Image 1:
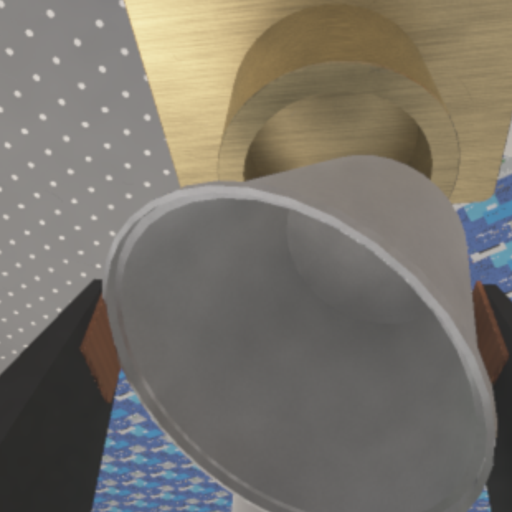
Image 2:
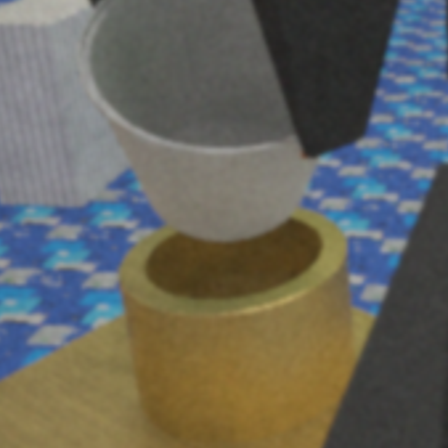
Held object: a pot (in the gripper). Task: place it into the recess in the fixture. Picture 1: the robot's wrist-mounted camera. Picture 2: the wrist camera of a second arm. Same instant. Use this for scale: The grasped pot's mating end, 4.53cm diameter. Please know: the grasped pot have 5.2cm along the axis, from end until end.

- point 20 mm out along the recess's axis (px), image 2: (228, 189)
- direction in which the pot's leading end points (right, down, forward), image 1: [0.46, -0.44, 0.77]
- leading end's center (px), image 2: (227, 175)
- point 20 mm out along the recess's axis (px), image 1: (341, 229)
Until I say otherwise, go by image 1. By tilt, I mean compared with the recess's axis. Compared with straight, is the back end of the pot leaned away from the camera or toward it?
Toward the camera
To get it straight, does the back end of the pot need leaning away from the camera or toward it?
Away from the camera
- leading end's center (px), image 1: (368, 246)
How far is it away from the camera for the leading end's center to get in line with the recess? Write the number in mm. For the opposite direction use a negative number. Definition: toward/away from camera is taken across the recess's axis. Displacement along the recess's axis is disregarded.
-5.9
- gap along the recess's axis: 20.9 mm
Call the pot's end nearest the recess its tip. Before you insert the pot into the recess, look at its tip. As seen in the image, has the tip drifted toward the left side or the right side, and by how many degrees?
The right side, 23 degrees
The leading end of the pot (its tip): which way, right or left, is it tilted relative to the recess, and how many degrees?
Right, 23°
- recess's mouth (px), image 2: (235, 252)
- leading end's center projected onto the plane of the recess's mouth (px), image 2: (235, 239)
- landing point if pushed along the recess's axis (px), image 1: (360, 194)
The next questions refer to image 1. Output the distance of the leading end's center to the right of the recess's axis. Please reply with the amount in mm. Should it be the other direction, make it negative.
5.8
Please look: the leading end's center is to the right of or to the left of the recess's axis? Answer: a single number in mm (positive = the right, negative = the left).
5.8
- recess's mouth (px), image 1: (336, 180)
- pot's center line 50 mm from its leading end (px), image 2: (226, 51)
